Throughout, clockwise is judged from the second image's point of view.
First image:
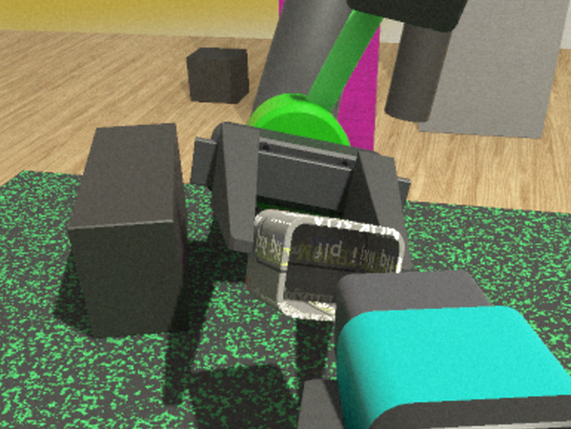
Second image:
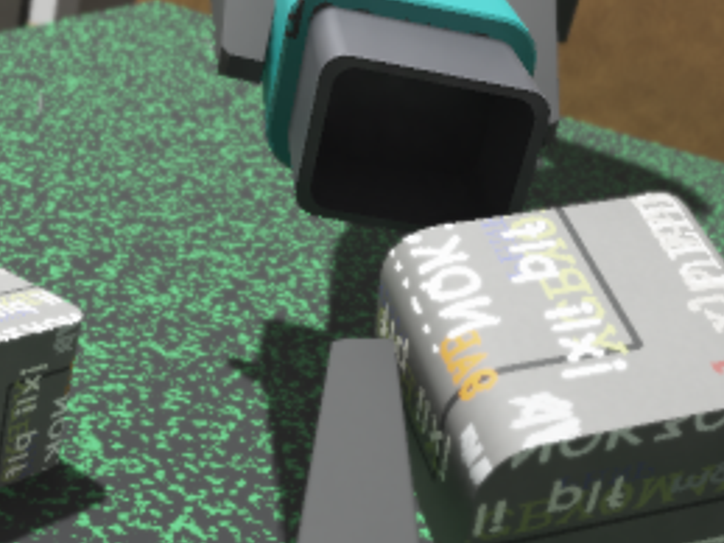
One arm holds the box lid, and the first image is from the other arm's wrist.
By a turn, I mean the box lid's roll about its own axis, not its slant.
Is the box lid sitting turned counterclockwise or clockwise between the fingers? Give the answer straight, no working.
clockwise
